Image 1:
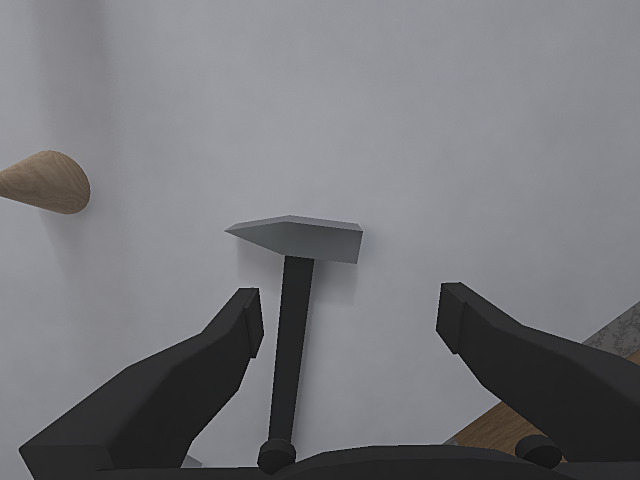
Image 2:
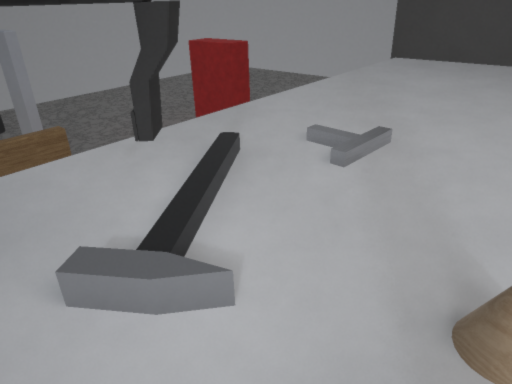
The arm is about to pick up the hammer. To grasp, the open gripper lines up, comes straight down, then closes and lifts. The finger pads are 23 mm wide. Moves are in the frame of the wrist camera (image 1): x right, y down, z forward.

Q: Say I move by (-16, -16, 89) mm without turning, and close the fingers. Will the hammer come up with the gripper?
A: Yes

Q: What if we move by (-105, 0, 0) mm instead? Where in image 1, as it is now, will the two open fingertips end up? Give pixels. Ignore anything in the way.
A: (13, 311) and (186, 307)

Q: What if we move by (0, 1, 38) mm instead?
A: (278, 293) and (404, 290)

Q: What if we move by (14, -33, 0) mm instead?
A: (294, 233) and (471, 228)

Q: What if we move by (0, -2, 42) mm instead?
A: (279, 286) and (402, 283)
